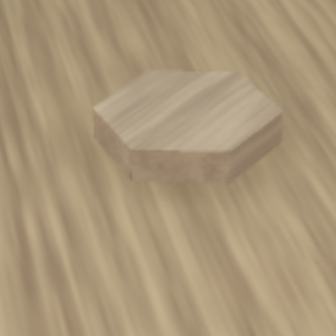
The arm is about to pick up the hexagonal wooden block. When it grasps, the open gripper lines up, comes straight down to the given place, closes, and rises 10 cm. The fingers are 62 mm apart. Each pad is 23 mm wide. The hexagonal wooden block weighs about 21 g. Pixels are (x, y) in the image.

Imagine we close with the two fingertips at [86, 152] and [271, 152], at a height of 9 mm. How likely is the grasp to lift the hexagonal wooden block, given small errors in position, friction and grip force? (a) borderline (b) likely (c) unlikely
a
